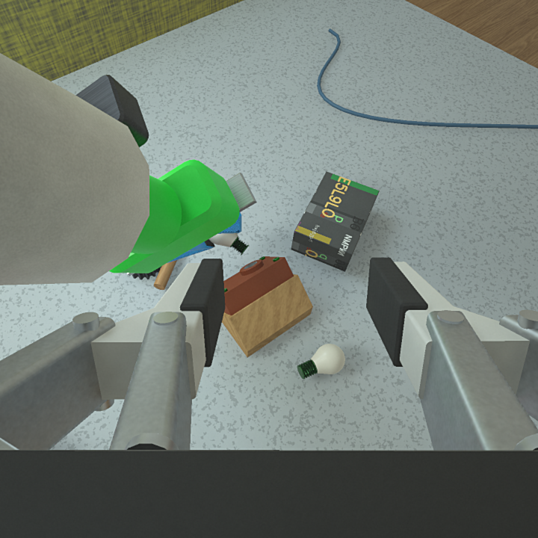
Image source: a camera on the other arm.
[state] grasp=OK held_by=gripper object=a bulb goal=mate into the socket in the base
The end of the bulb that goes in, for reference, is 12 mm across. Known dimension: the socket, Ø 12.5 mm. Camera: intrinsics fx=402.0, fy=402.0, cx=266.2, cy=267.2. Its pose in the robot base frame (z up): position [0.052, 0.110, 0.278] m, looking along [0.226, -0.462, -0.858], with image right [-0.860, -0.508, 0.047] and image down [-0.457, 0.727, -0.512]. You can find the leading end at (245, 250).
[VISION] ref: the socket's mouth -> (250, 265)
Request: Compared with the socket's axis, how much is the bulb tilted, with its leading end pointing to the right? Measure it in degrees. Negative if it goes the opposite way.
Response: 26

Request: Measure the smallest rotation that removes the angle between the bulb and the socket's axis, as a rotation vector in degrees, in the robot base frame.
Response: [6, -21, -17]

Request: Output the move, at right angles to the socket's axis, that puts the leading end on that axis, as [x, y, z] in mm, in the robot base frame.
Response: [-2.2, 5.3, 5.2]

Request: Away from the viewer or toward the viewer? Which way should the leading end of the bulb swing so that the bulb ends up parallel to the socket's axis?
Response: Away
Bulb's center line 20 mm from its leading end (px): (226, 235)
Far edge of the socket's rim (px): (249, 263)
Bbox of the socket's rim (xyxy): [243, 261, 257, 268]
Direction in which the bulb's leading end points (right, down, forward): [0.79, 0.61, 0.06]
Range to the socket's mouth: 33.6 cm
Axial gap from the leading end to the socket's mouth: 11.9 mm
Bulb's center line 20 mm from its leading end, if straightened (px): (234, 229)
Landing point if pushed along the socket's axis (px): (251, 262)
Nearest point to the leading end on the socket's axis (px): (244, 252)
